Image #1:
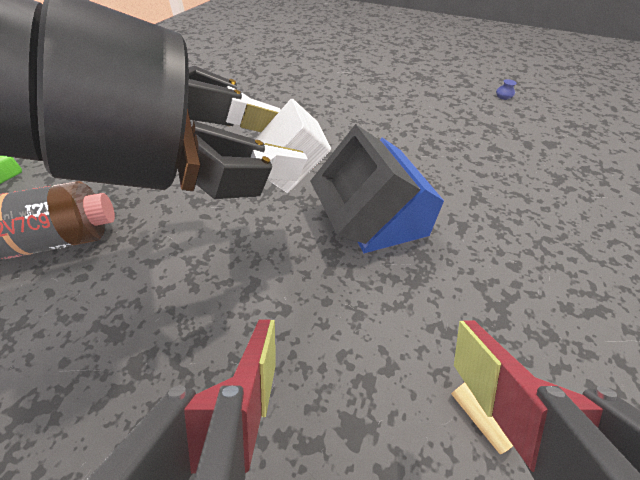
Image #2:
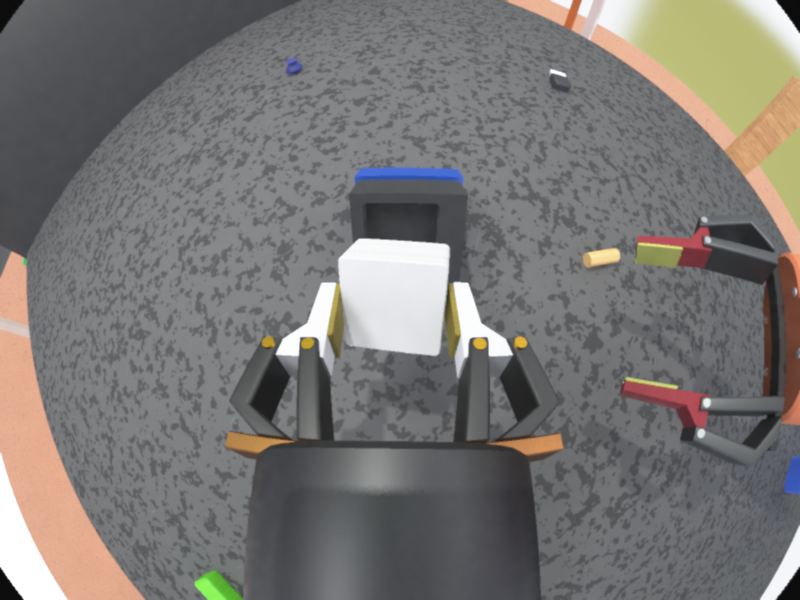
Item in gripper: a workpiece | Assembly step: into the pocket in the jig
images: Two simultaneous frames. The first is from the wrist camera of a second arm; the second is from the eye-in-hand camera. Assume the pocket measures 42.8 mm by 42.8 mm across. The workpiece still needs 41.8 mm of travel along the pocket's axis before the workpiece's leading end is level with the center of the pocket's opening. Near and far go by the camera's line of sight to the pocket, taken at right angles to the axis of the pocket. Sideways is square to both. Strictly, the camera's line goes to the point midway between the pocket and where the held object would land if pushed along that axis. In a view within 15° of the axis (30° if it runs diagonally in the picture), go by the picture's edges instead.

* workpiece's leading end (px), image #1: (302, 156)
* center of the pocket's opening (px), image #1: (347, 171)
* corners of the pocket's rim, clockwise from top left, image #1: (354, 134), (378, 166), (339, 209), (321, 175)
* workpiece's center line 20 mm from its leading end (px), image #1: (280, 139)
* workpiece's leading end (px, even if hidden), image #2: (401, 283)
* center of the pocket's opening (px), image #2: (401, 238)
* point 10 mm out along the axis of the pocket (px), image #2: (400, 245)
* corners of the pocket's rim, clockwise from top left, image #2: (362, 203), (439, 203), (436, 270), (366, 269)
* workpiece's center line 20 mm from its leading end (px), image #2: (393, 304)
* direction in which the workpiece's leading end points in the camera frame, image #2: [0.17, -0.46, 0.87]
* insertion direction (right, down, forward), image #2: [0.04, -0.59, 0.81]
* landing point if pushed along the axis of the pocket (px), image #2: (403, 244)
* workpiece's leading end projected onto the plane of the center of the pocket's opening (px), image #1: (344, 177)
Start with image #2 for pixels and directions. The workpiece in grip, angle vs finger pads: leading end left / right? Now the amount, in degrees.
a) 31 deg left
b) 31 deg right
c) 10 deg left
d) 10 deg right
d
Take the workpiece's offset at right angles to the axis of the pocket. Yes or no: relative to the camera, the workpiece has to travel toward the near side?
Yes
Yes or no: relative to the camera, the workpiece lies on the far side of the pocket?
Yes
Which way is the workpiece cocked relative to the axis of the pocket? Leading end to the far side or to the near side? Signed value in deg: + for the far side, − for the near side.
+8
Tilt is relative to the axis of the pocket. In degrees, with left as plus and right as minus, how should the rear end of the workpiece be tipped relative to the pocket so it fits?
-8°
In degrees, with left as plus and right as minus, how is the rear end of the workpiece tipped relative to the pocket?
+8°
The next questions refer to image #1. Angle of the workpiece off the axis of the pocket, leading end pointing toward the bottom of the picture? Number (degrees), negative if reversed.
+10
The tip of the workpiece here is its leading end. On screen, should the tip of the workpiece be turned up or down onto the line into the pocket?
up
